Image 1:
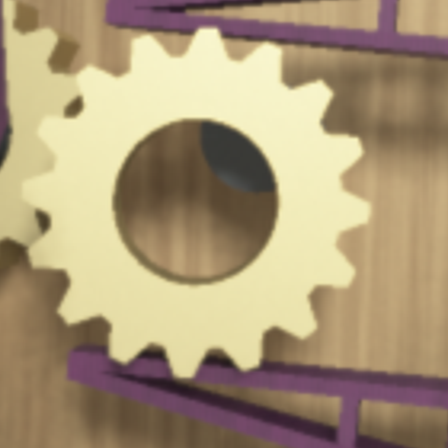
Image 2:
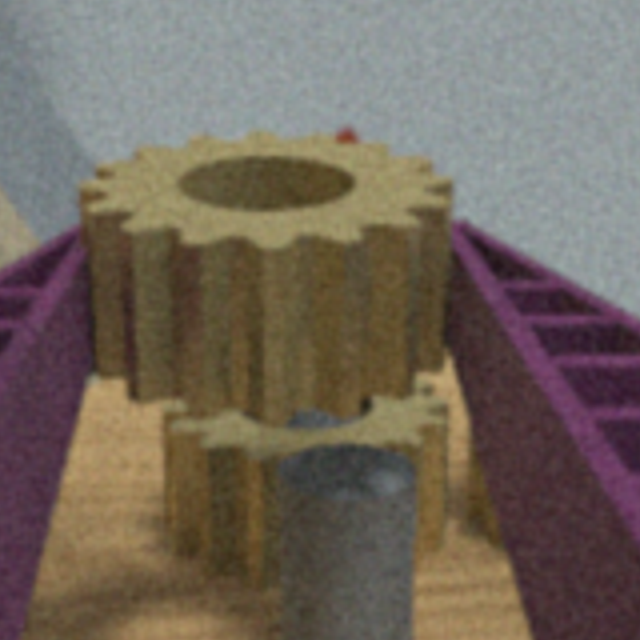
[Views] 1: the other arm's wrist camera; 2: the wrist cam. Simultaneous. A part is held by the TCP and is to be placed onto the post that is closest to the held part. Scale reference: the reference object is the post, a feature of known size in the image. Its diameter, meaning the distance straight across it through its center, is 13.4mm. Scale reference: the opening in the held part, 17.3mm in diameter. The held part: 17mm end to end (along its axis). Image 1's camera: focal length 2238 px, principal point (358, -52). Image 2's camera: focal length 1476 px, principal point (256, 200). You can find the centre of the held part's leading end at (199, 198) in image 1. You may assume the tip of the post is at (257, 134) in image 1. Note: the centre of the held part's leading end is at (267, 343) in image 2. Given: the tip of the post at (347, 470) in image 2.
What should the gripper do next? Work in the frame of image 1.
Swing the part's rear end 5° left, pivoting on its leading end. Move the part 5.5 mm right and 7.2 mm up in the image. Then guide it straight on.
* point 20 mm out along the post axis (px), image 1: (242, 132)
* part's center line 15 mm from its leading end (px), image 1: (196, 201)
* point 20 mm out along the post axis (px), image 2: (347, 274)
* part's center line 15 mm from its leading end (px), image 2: (266, 200)
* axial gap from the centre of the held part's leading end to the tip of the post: 11.5 mm
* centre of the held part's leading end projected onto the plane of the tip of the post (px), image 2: (268, 451)
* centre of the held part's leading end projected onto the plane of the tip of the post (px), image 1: (209, 197)
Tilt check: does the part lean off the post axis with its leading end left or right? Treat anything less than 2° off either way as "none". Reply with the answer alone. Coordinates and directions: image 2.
none
